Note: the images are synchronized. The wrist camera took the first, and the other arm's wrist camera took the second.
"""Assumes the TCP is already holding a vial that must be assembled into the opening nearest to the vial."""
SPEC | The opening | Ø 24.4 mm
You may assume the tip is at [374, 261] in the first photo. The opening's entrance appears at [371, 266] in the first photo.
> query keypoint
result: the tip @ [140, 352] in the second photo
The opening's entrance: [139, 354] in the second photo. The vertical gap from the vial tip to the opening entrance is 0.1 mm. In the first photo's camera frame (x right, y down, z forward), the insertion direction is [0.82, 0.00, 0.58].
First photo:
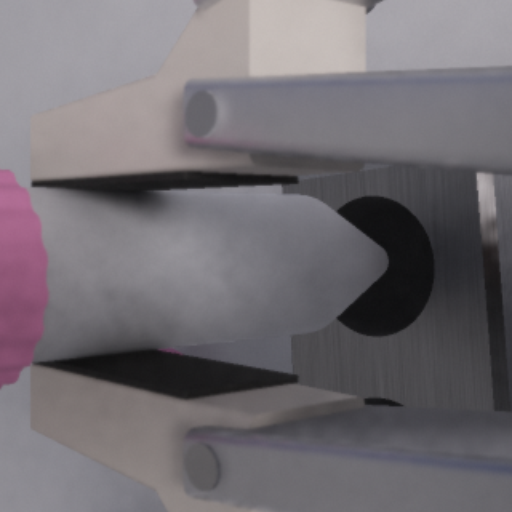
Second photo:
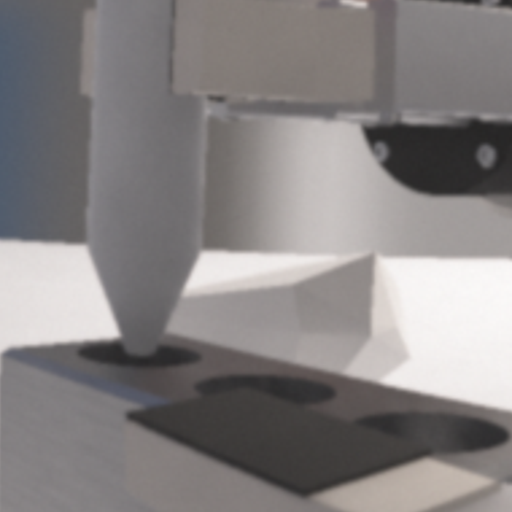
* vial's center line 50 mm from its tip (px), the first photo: [151, 269]
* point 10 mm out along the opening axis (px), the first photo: [333, 267]
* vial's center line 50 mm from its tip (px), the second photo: [150, 95]
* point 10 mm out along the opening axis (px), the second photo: [141, 303]
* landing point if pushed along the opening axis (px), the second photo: [140, 353]
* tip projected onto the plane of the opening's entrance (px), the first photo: [375, 260]
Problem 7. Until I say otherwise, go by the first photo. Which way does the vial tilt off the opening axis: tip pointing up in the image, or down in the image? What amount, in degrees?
0°
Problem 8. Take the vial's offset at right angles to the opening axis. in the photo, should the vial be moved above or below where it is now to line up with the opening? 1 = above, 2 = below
2
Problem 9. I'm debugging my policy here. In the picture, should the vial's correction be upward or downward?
Downward
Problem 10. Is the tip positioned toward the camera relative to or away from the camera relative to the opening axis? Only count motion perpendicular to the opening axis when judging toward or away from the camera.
toward
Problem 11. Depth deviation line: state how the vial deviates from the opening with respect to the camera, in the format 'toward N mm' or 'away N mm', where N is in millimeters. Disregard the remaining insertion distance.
toward 1 mm
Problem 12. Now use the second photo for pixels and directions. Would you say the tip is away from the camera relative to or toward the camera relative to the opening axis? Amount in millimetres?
away, 1 mm
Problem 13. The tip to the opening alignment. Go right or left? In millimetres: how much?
0 mm
